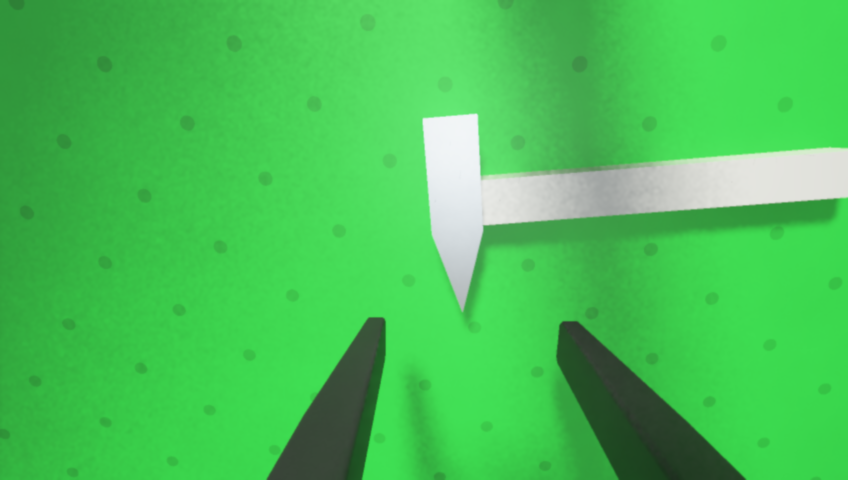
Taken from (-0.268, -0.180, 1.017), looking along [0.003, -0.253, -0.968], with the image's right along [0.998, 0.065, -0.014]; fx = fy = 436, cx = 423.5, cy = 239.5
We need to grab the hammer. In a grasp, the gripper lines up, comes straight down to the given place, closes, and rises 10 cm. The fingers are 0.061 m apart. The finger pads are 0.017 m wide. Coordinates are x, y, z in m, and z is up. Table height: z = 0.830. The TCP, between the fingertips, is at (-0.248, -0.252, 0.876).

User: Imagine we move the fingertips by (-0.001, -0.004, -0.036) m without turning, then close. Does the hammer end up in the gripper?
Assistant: Yes.

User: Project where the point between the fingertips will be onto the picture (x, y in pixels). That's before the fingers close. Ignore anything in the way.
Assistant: (460, 308)

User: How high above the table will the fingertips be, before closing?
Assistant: 0.010 m

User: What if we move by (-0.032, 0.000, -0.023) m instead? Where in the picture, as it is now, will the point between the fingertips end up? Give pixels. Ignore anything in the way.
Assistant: (387, 306)

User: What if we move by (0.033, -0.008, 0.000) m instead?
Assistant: (561, 364)
